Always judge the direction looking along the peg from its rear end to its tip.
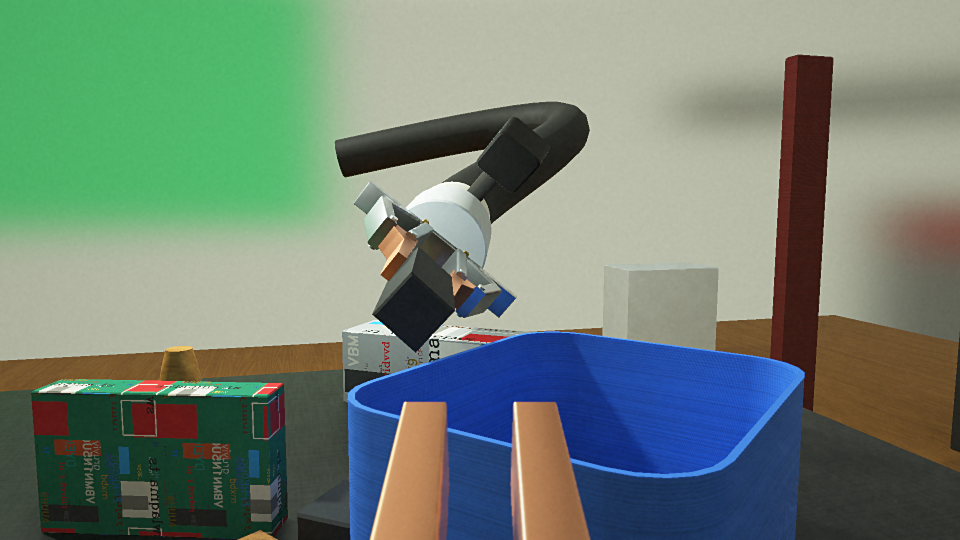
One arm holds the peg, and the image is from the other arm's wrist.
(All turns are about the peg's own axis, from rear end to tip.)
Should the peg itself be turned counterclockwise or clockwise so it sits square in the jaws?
Clockwise
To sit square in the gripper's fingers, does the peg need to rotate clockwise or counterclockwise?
Clockwise
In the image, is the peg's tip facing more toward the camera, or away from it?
Toward
